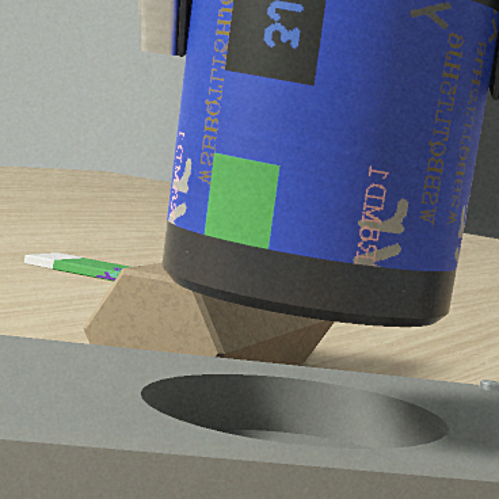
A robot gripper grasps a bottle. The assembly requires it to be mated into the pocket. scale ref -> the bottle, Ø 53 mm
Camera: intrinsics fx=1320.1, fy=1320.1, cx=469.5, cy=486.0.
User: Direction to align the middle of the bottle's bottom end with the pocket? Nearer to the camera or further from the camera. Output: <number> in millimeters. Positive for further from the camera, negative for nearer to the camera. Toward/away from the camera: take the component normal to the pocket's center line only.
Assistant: +8.6

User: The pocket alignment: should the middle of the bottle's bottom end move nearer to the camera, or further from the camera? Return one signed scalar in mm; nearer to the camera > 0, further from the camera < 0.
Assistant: -8.6
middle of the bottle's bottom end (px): x=306, y=298
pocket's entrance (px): x=297, y=408
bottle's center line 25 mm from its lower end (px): x=326, y=161
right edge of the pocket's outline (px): x=448, y=426
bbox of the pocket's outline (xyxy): [141, 374, 448, 448]
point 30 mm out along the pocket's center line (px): x=315, y=254
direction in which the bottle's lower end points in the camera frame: [-0.17, 0.95, 0.25]
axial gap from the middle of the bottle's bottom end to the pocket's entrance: 22.7 mm
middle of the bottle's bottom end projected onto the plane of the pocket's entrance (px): x=292, y=417
